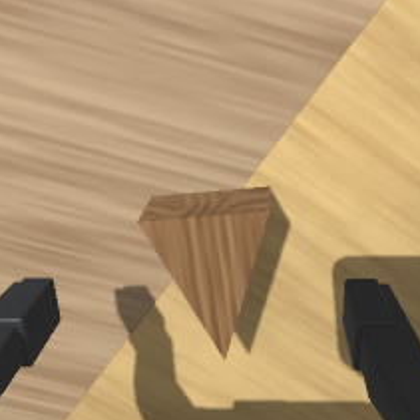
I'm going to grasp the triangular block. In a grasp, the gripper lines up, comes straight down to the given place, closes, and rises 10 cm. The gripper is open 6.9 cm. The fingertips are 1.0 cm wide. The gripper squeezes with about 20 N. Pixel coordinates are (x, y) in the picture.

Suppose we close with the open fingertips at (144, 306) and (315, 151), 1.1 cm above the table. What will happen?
It's held firmly, and lifts cleanly.
